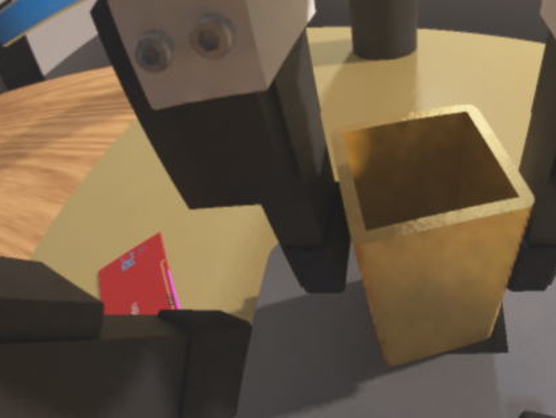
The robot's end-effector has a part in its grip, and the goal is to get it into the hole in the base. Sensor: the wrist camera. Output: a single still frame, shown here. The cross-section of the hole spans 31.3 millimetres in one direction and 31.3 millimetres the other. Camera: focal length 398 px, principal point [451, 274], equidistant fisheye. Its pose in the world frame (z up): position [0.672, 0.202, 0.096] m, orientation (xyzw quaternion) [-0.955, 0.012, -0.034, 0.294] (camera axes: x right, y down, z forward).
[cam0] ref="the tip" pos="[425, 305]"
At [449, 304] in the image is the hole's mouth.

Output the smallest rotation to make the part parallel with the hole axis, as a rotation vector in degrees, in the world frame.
[-2, 1, 0]

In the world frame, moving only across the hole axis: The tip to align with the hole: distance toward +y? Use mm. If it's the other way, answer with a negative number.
1.2

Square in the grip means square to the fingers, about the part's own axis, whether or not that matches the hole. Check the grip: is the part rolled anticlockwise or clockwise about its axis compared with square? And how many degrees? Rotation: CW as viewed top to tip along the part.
16 deg anticlockwise

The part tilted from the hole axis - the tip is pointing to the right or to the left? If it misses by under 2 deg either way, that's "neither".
neither

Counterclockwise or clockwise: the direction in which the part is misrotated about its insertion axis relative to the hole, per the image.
counterclockwise

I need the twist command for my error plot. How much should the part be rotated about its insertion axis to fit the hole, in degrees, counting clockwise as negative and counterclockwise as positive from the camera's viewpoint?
-16°

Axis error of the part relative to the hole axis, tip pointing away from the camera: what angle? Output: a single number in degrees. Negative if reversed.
2

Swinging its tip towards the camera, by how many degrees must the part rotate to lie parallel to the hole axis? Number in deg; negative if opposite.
2

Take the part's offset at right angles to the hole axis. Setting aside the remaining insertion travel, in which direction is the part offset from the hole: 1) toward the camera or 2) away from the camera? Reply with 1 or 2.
1

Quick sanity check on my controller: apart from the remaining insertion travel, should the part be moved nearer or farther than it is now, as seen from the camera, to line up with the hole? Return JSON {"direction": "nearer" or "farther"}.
{"direction": "farther"}

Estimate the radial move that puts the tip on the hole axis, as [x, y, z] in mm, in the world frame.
[7.1, 1.2, 0.0]

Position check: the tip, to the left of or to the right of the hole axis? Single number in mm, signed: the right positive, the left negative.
-7.0

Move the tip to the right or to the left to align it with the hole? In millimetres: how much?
7.0 mm right

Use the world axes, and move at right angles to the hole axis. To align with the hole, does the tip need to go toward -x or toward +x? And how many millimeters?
7.1 mm +x
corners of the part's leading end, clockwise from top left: [362, 274], [457, 251], [493, 337], [386, 367]
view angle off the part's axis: 28 deg
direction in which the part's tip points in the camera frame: [-0.05, 0.53, 0.85]
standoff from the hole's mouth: 1.9 mm
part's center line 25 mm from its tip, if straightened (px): [425, 250]
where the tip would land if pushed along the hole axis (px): [424, 308]
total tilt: 2 deg
